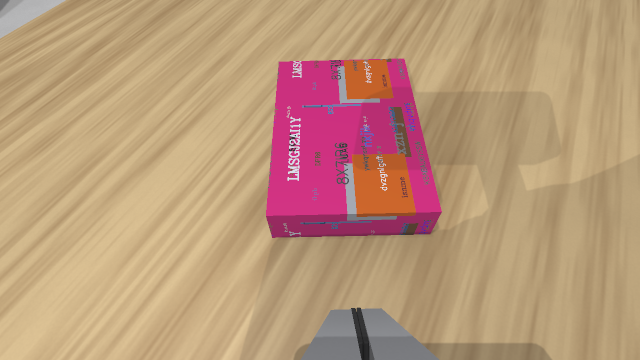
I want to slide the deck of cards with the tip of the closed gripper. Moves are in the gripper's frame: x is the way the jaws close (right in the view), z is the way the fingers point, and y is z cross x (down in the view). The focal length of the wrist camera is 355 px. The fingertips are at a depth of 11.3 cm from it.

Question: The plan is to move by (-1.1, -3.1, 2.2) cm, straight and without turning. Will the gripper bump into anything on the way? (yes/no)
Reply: yes

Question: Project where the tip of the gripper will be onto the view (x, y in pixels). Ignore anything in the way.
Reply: (319, 209)
